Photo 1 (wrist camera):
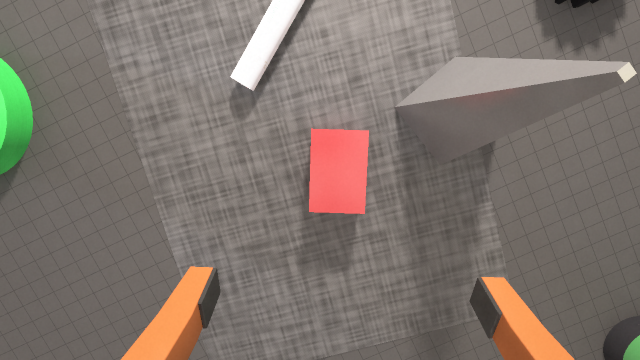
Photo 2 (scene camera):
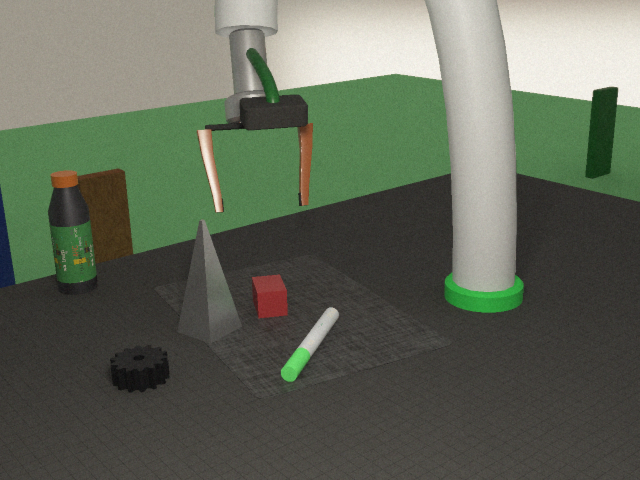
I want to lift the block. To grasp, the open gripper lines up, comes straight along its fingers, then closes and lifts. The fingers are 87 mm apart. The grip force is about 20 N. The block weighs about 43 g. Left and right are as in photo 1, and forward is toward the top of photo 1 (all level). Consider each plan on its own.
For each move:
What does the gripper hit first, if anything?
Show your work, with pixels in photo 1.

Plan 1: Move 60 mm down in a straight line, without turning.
Path of the gripper's tip: (346, 284) to (337, 233)
Height above the table: 110 mm to 50 mm
Nothing is in the way.
Answer: Nothing

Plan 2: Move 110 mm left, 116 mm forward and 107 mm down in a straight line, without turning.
Path of the gripper's tip: (346, 284) to (161, 33)
Height above the table: 110 mm to 2 mm
After 165 mm, a finger hits the marker at (251, 65).
Answer: The marker
